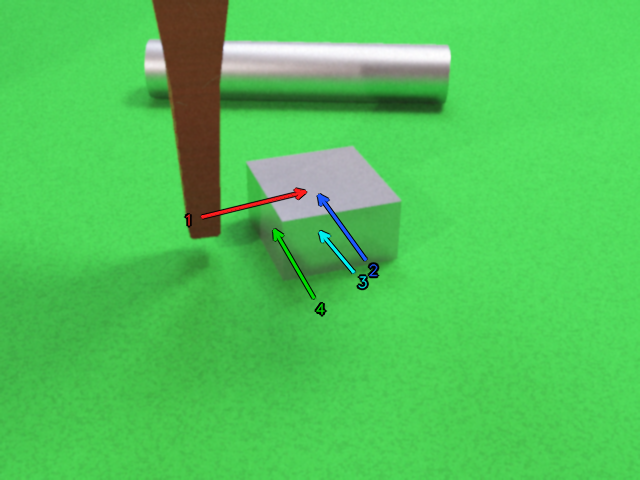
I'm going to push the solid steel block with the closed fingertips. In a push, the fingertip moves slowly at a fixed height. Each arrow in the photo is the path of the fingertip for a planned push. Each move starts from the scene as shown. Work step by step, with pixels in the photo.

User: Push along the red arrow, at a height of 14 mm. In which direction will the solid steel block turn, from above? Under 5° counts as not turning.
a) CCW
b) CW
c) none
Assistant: Center of mass: (320, 209)
Path: (202, 216) to (304, 192)
Looking along the push, its line passes 11 mm left of the center of mass.
Pushing on the left turns it clockwise.
Answer: b

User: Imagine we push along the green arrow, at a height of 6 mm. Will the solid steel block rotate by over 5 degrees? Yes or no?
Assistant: Center of mass: (320, 209)
Path: (313, 297) to (274, 230)
Looking along the push, its line passes 18 mm left of the center of mass.
Pushing on the left turns it clockwise.
Answer: Yes
